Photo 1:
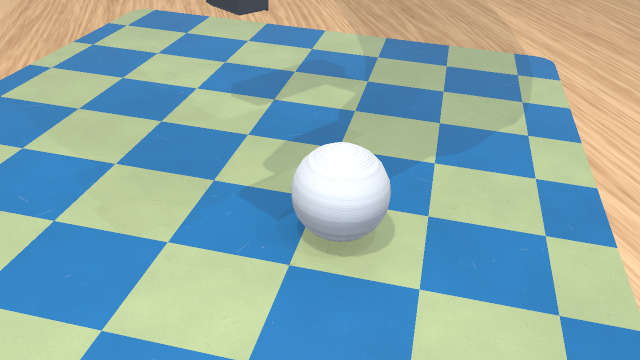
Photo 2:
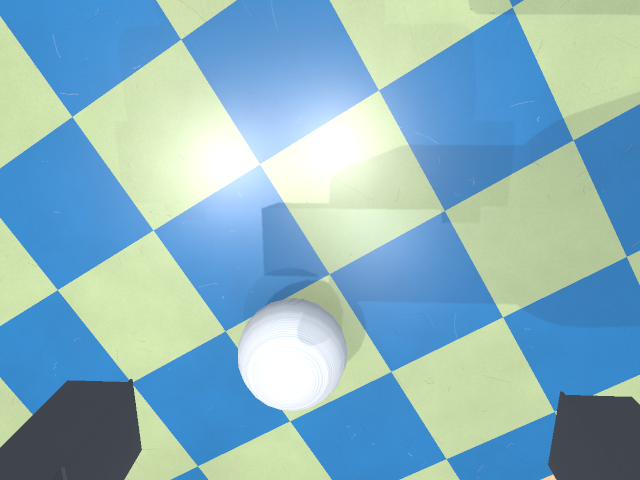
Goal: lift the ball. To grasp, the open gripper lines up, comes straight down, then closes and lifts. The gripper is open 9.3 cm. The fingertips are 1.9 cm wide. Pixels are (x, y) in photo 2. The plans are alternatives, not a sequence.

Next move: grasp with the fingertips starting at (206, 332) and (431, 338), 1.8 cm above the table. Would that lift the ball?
Yes.

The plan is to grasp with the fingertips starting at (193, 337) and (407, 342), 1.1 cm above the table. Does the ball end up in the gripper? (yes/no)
yes

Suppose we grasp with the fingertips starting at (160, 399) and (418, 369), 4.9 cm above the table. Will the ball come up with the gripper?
No.

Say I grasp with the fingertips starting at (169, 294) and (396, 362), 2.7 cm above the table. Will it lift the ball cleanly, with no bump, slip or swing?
Yes.

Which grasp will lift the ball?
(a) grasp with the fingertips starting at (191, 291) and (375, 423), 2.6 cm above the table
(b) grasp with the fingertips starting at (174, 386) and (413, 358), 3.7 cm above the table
(a)
